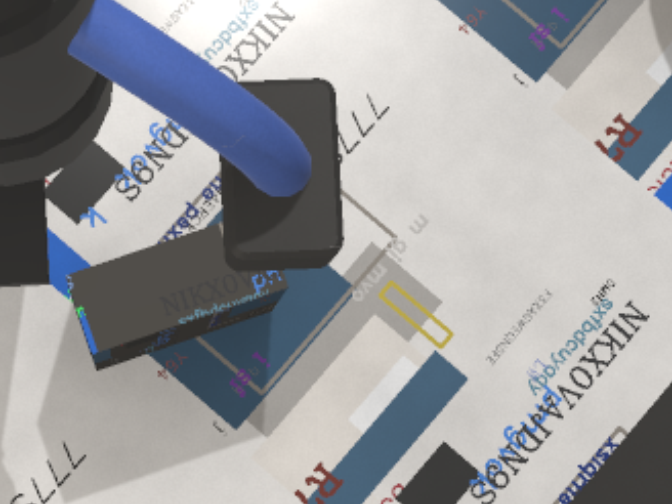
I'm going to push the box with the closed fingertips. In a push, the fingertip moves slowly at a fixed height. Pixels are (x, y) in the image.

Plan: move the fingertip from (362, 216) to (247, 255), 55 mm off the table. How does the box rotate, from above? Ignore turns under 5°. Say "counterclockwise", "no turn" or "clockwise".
no turn
